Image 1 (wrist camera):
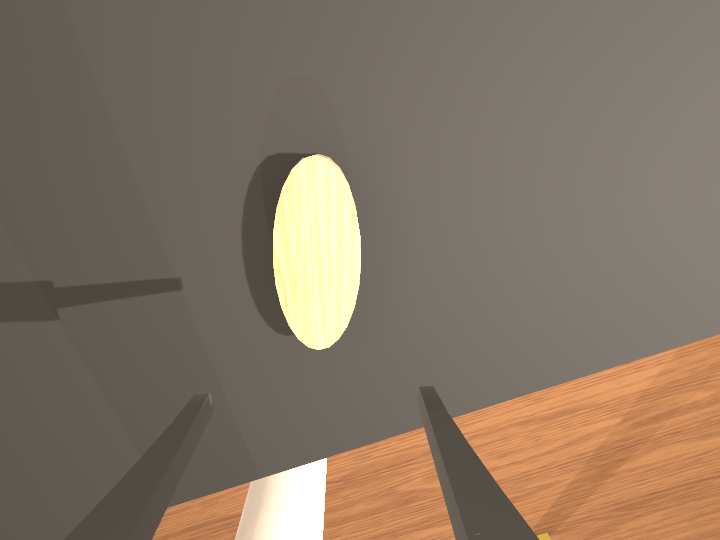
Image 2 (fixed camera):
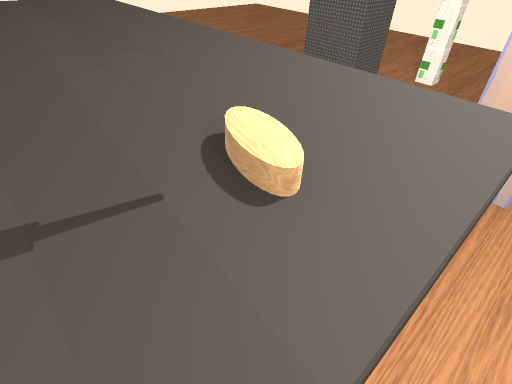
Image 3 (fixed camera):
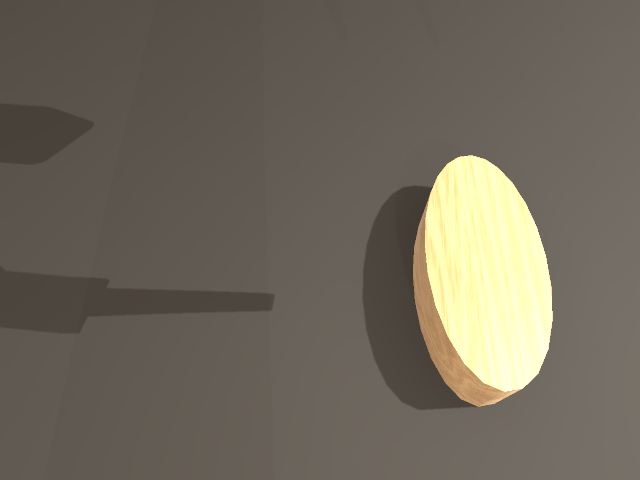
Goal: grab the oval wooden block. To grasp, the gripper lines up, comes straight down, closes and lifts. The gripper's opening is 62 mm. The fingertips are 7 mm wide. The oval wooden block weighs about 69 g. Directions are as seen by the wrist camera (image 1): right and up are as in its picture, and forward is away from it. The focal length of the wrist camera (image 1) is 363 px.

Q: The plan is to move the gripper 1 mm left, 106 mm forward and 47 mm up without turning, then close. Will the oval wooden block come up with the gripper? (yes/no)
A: no

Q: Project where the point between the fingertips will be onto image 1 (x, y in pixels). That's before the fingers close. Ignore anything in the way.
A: (335, 255)

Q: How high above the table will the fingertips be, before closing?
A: 15 mm

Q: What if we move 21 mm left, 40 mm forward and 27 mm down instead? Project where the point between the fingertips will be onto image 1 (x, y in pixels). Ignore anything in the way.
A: (276, 427)

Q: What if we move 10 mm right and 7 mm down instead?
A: (350, 421)
